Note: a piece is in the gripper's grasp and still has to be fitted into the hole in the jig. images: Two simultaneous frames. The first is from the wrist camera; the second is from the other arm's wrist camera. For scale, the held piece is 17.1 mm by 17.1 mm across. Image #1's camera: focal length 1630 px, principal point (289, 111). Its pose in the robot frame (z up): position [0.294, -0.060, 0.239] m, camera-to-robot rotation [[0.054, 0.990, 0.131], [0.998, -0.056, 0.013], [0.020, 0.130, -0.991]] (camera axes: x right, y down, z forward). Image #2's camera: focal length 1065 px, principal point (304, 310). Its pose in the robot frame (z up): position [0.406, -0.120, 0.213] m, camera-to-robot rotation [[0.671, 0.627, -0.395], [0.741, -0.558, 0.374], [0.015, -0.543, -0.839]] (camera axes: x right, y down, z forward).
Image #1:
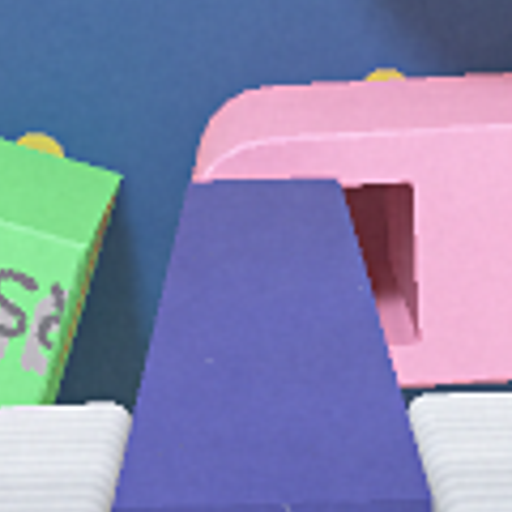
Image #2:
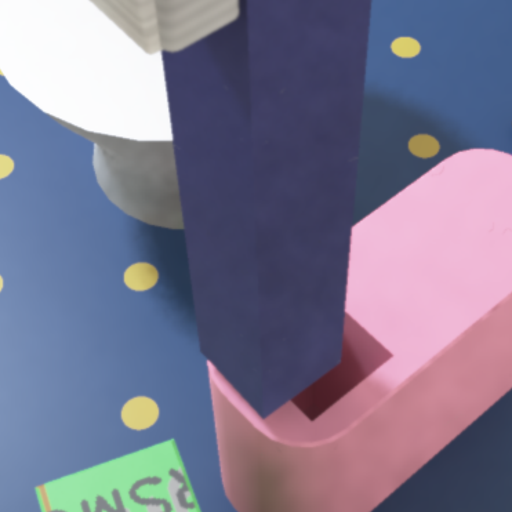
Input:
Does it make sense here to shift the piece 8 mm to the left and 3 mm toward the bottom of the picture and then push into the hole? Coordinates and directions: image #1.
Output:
No. That move goes the wrong way. Move the piece 8 mm to the right and 3 mm toward the bottom of the picture. Then guide it straight in.
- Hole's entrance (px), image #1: (333, 268)
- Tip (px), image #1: (265, 252)
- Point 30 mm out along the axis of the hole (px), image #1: (347, 336)
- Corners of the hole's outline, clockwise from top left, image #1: (245, 191), (412, 181), (419, 344), (255, 353)
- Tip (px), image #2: (270, 356)
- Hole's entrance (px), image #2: (315, 351)
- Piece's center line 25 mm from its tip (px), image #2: (268, 273)
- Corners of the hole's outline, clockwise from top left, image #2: (237, 347), (318, 286), (394, 355), (312, 421)
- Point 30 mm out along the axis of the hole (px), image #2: (320, 251)
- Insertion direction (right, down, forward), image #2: [-0.01, 0.54, 0.84]
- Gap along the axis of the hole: 3 mm
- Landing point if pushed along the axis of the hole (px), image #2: (270, 365)
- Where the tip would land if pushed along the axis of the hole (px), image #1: (265, 246)
